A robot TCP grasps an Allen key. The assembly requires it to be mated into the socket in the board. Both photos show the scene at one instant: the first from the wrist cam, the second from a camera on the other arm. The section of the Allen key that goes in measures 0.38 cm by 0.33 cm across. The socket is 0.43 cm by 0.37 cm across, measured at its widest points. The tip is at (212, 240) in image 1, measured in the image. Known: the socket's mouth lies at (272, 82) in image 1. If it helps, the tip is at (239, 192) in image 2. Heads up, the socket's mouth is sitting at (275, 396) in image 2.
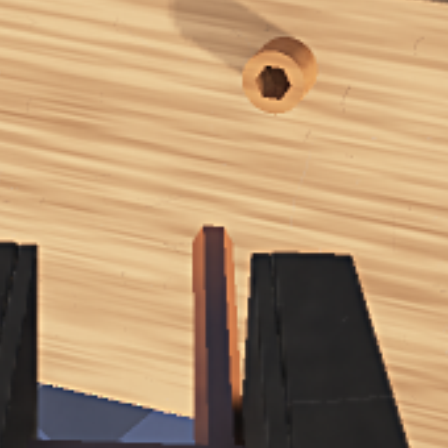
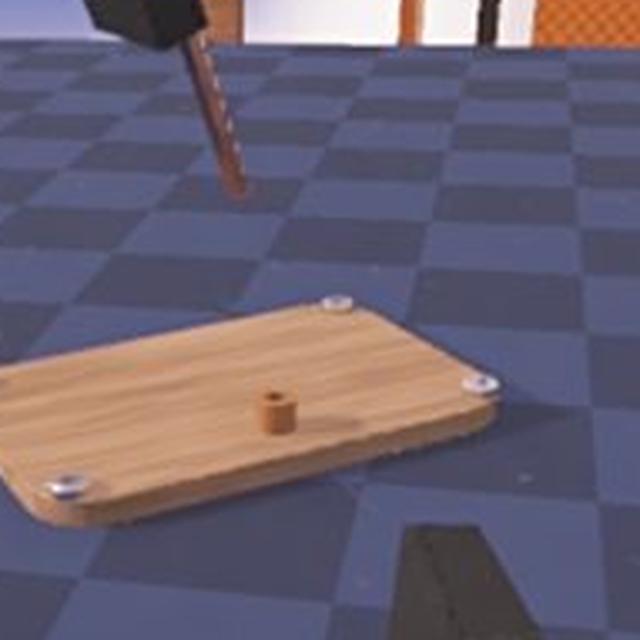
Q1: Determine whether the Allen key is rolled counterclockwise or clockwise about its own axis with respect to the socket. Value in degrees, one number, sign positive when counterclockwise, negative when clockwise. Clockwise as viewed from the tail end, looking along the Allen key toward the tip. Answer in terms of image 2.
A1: 1

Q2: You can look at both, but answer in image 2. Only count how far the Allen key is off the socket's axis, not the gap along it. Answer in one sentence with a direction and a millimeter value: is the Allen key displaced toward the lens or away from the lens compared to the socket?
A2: It is displaced 1.2 mm away from the lens.

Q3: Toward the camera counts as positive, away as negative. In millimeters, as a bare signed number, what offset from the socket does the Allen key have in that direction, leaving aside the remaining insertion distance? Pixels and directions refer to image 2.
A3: -1.2

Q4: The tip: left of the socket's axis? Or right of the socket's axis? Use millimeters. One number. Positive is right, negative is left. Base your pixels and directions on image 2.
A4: -6.0

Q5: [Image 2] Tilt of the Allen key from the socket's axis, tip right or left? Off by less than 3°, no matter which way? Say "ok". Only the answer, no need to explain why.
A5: right

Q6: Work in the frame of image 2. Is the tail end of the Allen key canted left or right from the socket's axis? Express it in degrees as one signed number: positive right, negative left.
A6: -17

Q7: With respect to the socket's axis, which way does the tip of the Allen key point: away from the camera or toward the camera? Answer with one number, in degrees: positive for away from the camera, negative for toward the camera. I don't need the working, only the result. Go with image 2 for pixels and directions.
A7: 10

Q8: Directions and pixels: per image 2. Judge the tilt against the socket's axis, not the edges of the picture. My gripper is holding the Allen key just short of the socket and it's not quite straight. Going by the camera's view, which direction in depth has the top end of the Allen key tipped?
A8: Toward the camera
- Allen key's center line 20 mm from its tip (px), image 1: (216, 340)
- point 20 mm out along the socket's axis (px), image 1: (216, 143)
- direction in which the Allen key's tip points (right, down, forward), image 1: [-0.02, -0.47, 0.88]
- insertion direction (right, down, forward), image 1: [0.31, -0.44, 0.84]
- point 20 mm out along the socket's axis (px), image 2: (277, 282)
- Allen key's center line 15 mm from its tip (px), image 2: (210, 102)
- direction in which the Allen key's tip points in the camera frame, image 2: [0.32, 0.71, 0.63]
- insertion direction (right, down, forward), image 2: [0.03, 0.85, 0.53]
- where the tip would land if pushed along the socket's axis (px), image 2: (240, 394)
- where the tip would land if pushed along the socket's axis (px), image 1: (309, 123)
